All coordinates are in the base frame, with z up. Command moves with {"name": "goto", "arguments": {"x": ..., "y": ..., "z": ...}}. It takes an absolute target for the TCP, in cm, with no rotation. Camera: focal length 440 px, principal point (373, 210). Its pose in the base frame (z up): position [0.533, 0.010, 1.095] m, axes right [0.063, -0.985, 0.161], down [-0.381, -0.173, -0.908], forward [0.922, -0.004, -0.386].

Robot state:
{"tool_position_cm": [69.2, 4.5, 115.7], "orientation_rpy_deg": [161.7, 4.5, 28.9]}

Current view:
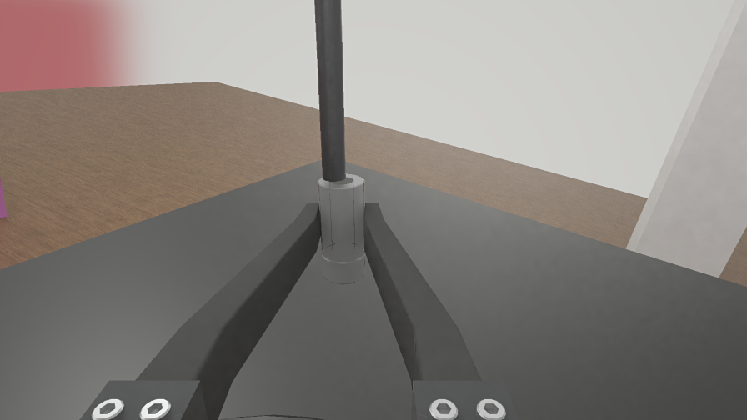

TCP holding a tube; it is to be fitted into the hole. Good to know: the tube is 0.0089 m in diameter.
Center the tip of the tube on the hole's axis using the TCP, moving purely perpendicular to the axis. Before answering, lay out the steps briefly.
Now at [69.2, 4.5, 115.7]
Move by [0.3, -0.2, 0.0]
x: 69.2 + 0.3 = 69.5
y: 4.5 - 0.2 = 4.3
z: 115.7 + 0.0 = 115.7
Answer: {"name": "goto", "arguments": {"x": 69.5, "y": 4.3, "z": 115.7}}
